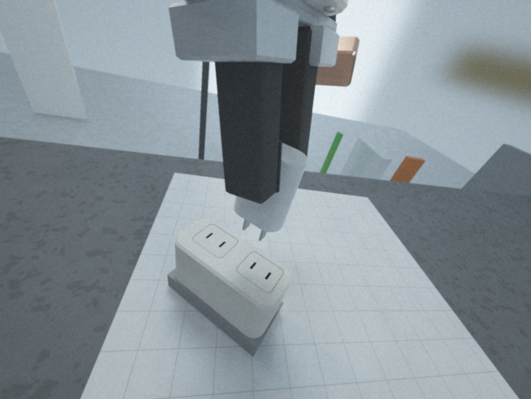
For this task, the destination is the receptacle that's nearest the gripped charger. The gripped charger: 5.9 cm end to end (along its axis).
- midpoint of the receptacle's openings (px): (260, 270)
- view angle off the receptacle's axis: 36°
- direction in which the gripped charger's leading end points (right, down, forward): [-0.22, 0.77, 0.59]
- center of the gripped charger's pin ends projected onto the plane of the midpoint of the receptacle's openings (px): (246, 260)
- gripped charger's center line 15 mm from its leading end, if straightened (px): (258, 215)
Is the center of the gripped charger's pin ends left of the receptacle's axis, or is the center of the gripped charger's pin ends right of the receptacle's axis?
left
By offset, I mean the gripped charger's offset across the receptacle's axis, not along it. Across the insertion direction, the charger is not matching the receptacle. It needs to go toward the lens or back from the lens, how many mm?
Toward the lens, 4.2 mm.
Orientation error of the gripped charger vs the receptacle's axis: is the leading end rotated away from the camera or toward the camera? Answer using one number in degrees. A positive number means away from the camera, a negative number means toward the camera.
0
